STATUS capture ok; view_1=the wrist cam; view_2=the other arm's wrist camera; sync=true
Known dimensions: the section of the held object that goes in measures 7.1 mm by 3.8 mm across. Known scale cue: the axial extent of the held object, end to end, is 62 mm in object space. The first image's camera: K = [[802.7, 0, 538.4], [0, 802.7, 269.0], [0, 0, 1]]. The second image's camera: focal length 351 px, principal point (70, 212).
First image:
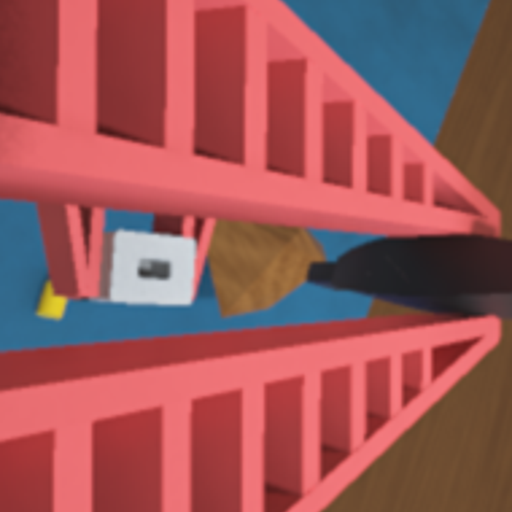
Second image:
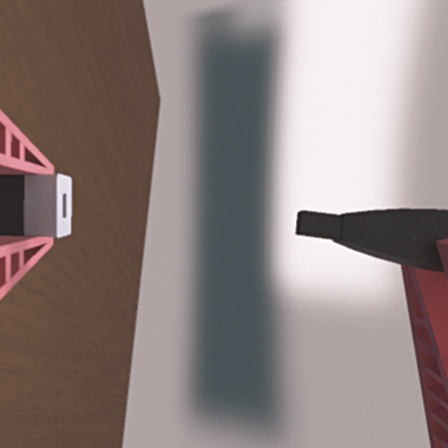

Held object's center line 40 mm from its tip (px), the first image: (467, 277)
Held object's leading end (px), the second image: (298, 222)
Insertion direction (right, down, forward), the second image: [-0.97, -0.01, 0.26]
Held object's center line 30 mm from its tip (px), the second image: (427, 239)
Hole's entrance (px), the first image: (154, 269)
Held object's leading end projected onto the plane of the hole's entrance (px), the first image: (137, 274)
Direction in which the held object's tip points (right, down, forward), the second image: [-0.96, -0.14, 0.25]
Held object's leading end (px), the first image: (323, 276)
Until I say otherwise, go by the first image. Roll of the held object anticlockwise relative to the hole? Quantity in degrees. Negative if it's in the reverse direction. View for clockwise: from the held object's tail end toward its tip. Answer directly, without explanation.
-11
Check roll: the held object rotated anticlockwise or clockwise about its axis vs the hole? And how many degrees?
Clockwise, 11°
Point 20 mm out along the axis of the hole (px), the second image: (126, 206)
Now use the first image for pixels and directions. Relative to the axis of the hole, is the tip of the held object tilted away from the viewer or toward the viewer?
Away
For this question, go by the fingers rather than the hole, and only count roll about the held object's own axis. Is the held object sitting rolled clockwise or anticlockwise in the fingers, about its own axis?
Clockwise
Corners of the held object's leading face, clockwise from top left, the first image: (308, 261), (342, 271), (337, 291), (303, 281)
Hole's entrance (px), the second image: (64, 205)
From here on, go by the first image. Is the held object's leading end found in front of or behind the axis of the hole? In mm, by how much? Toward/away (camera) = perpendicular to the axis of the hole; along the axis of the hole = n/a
In front, 4.2 mm
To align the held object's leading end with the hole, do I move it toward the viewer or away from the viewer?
Away
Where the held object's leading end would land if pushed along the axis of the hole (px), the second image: (65, 218)
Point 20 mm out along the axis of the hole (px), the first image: (201, 269)
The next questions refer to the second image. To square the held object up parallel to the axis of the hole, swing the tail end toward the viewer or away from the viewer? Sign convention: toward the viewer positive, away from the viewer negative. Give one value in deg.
+1
